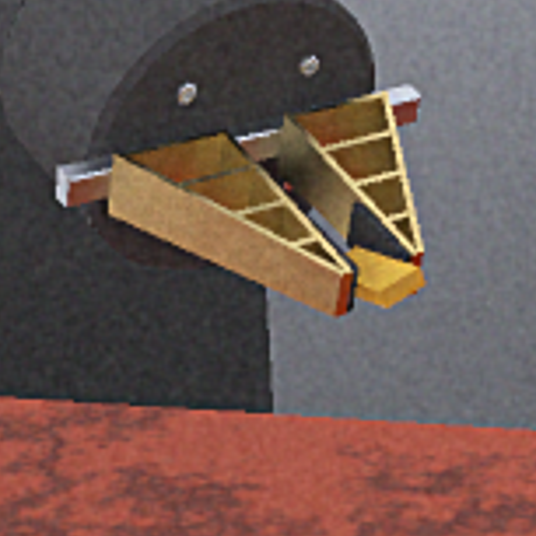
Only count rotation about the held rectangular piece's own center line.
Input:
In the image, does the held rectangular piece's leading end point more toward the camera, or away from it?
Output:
Toward
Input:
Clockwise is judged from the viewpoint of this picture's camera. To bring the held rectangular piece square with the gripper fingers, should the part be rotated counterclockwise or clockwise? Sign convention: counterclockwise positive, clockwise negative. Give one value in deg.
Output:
-15
